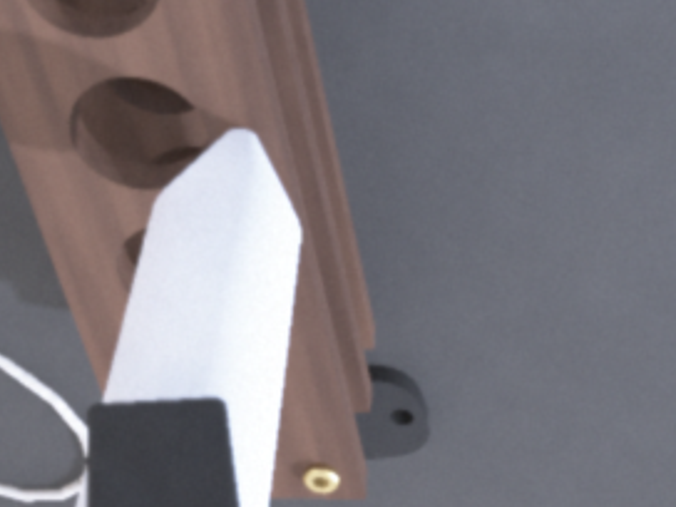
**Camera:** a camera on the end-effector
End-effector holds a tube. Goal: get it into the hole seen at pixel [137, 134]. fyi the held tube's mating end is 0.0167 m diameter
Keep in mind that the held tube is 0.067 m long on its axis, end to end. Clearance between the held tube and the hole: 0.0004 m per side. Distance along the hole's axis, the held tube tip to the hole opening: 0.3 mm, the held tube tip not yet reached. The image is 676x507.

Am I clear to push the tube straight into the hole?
Not yet. Tilt the tube's tail end 3 degrees to the near side, pivoting on its tip. Shift the tube 12.4 mm left and 3.4 mm to the far side. Then push it straight in.
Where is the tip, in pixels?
(240, 141)
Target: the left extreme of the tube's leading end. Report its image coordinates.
(224, 137)
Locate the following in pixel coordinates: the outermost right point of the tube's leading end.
(257, 146)
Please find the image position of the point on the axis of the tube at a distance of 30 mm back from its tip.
(205, 330)
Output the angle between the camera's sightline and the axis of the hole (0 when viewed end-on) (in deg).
39 degrees
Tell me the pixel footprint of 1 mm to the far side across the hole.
6.3
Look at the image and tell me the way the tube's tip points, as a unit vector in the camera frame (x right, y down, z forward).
[0.21, -0.58, 0.78]
